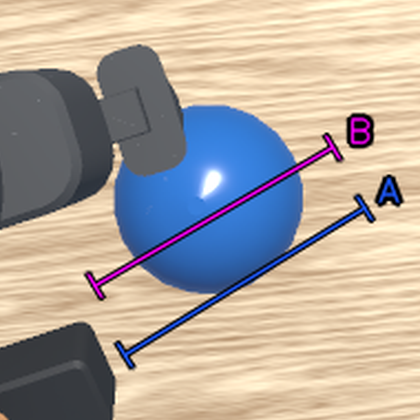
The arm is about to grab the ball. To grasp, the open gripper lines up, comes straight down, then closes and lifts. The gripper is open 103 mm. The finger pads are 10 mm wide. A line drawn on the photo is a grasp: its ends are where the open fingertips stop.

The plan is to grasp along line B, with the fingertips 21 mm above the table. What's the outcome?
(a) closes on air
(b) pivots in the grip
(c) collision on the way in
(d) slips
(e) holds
e
